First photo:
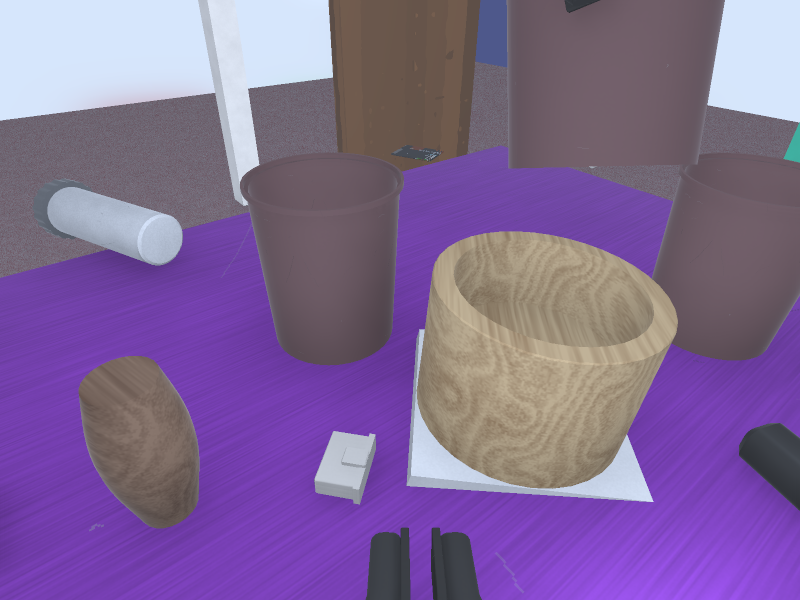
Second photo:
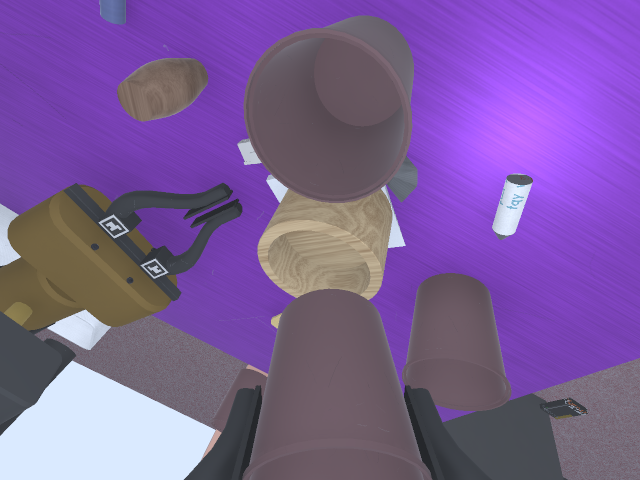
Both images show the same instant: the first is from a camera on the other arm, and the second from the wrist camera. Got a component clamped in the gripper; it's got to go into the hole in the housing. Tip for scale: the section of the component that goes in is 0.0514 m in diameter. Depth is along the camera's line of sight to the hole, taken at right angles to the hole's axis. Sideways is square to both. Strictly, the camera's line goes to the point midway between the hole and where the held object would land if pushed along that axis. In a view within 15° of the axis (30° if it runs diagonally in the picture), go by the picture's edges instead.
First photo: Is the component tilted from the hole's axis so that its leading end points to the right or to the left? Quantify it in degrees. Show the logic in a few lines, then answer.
Leading end at (597, 166)
30 mm back along its center line: (605, 56)
If it were straight, that would be at (631, 55)
The difference has a component of 25.2 px to the left
At about 3.86 px/mm, that's 25.2 / 3.86 = 6.5 mm
Its back end leans asin(6.5 / 30) = 13° that way, so its leading end points to the right
=> Right, 13°

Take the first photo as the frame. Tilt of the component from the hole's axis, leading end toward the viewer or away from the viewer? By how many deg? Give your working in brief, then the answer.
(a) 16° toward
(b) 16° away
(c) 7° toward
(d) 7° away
If it were straight, the component would be seen about 74° from end-on
It's seen about 90° from end-on
Its back end leans 90 - 74 = 16° away from the viewer, so its leading end points toward the viewer
=> a

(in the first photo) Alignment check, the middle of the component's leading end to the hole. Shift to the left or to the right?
Left

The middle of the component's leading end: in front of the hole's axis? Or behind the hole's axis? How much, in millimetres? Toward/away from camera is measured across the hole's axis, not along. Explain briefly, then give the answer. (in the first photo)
The first photo: leading end at (597, 166), hole at (550, 284)
The second photo: leading end at (330, 328), hole at (317, 269)
Let g be the gap along the axis, d the offset away from the first photo's camera, and s the offset to the right in the first photo
s ≈ 3.1 mm
In the first photo it looks 37.1 mm out along the axis: 0.87 g + 0.49 d - 0.01 s = 37.1
In the second photo it looks 15.7 mm across the axis (right is positive): 0.95 d + 0.32 s = 15.7
Solving: g = 34.0 mm, d = 15.5 mm
=> Behind, 15.5 mm

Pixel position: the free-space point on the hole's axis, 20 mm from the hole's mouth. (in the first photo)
(567, 226)

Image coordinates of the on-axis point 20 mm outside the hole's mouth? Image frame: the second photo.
(307, 297)

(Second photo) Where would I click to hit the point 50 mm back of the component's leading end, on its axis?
(334, 432)

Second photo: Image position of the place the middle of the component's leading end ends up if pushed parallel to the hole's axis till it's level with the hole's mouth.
(344, 276)

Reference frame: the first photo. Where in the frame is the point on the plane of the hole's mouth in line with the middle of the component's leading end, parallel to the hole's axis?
(567, 265)

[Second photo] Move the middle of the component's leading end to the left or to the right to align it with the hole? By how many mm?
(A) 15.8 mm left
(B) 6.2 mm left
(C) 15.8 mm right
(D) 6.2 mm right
A

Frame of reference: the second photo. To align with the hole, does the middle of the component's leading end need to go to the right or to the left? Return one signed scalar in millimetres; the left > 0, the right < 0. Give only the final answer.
+15.8

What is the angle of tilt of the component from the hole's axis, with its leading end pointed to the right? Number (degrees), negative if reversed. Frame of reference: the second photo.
-12
